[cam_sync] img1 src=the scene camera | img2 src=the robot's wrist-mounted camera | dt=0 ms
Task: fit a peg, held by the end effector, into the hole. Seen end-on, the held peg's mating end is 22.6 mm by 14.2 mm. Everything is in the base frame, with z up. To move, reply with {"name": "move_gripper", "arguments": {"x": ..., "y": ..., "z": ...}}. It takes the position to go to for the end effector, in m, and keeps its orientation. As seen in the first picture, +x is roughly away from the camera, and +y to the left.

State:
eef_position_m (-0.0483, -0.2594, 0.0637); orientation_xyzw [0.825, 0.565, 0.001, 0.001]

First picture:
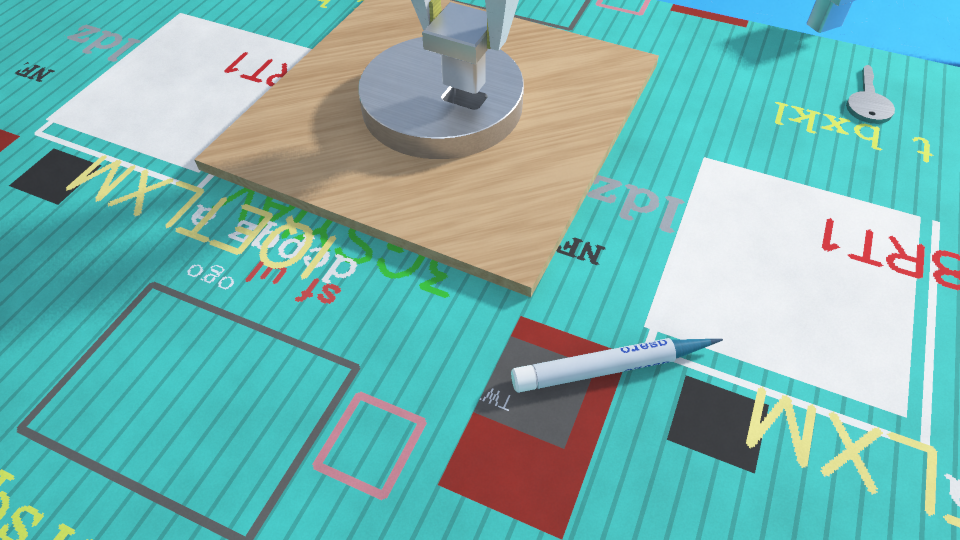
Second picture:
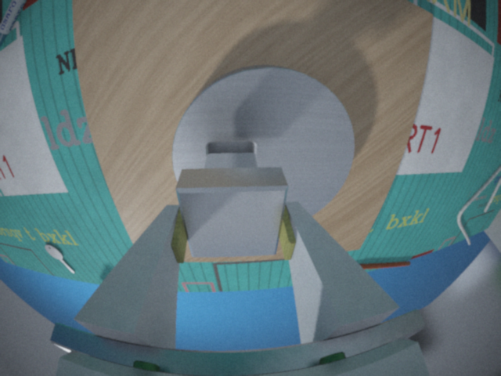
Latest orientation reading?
[0.825, 0.565, 0.001, 0.001]

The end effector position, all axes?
(-0.0483, -0.2594, 0.0637)
